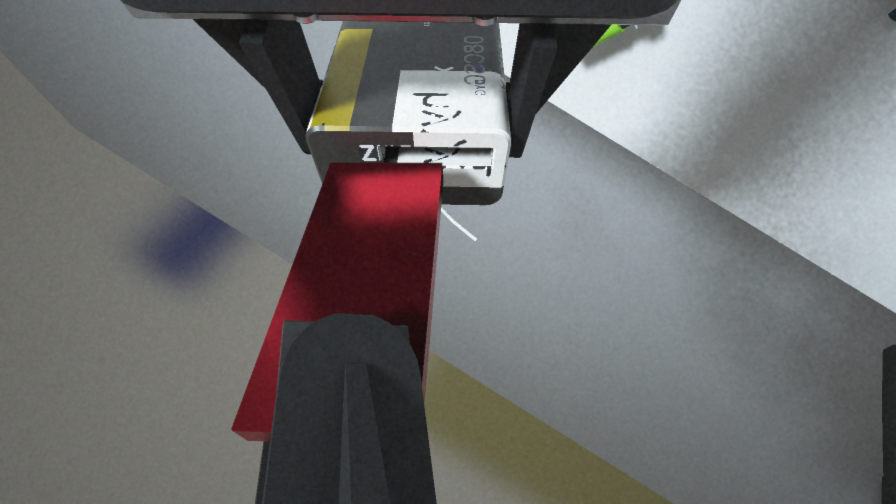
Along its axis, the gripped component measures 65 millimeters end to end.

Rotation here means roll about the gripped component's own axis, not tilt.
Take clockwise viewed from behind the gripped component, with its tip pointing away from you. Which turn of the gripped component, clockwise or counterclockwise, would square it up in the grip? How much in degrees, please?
clockwise, 27 degrees
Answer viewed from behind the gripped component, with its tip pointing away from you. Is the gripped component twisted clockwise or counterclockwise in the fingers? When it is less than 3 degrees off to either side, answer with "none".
counterclockwise
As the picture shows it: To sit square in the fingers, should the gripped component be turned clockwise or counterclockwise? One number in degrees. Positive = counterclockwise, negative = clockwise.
-27
